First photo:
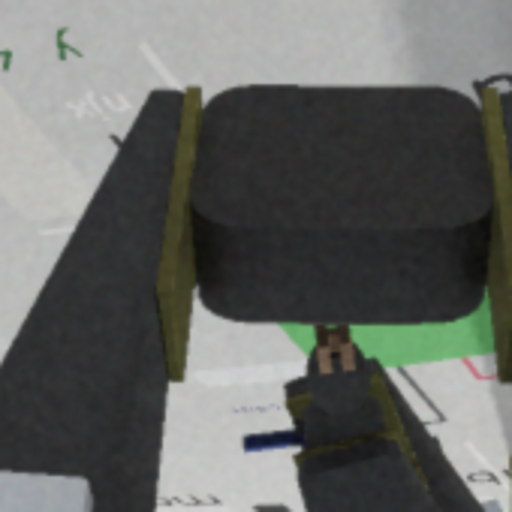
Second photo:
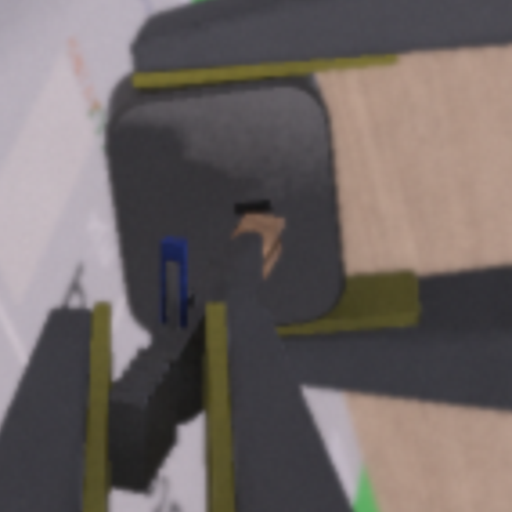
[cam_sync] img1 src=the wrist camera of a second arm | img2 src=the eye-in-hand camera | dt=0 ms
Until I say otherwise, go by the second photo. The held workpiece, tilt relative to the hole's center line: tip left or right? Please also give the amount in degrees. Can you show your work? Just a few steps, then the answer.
Tip at [264, 231]
50 mm back along its center line: [129, 440]
If it were straight, that would be at [299, 412]
The difference has a component of 173.6 px left
At about 10.05 px/mm, that's 173.6 / 10.05 = 17.3 mm
Its rear end leans asin(17.3 / 50) = 20° that way, so its tip points right
=> 20 deg right
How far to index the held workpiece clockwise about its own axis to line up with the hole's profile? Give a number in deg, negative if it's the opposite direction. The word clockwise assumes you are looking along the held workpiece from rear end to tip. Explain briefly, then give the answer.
Across its tip, its midline runs from [247, 228] to [282, 233]
Matched to the hole, that would run from [247, 231] to [282, 231]
So it's rolled about 8° clockwise
=> -8
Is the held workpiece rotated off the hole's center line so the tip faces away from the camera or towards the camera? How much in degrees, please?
2 deg towards
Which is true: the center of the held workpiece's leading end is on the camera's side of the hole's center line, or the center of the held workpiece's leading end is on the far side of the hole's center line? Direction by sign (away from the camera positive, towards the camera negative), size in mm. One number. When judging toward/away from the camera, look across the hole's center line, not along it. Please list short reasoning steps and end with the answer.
The second photo: tip at [264, 231], hole at [254, 218]
The first photo: tip at [332, 331], hole at [348, 267]
Let g be the gap along the axis, d the offset away from the second photo's camera, and s the offset to the right in the second photo
s ≈ 1.1 mm
In the second photo it looks 1.8 mm out along the axis: 0.35 g + 0.94 d - 0.01 s = 1.8
In the first photo it looks 8.6 mm out along the axis: 0.76 g + 0.03 d + 0.65 s = 8.6
Solving: g = 10.5 mm, d = -2.0 mm
=> -2.0
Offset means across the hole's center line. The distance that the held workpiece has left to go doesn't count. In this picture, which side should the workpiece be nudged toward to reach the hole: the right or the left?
It should be nudged toward the left.
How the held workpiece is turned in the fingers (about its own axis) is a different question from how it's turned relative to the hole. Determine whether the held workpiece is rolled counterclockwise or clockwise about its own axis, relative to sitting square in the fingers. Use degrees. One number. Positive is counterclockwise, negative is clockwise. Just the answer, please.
1
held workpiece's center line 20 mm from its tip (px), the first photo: [339, 391]
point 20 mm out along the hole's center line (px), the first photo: [347, 375]
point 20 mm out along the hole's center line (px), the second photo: [264, 275]
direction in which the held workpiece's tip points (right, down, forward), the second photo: [0.34, -0.29, 0.90]
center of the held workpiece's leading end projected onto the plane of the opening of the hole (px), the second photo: [259, 203]
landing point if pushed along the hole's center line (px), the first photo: [332, 272]
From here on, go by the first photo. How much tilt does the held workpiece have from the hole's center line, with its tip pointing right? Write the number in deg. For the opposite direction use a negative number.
-3
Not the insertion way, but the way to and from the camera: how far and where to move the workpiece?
1.0 mm farther from the camera
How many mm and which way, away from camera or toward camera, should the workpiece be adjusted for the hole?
1.0 mm away from the camera.
